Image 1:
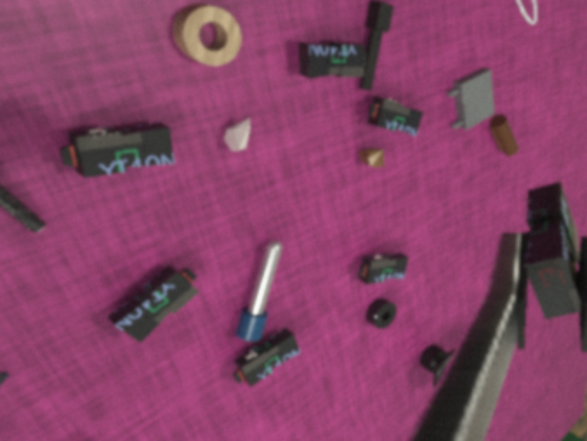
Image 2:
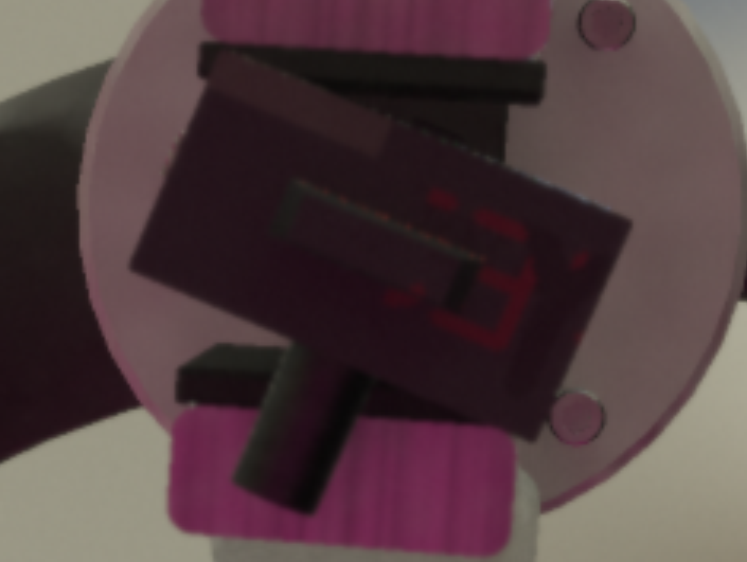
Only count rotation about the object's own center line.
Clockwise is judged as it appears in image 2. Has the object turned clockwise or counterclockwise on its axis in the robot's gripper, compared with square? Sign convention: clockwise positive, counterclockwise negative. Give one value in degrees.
19

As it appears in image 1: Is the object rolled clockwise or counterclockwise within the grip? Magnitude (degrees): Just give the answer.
19° counterclockwise

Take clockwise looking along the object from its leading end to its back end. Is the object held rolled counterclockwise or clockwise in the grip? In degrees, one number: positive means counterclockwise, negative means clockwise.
-19
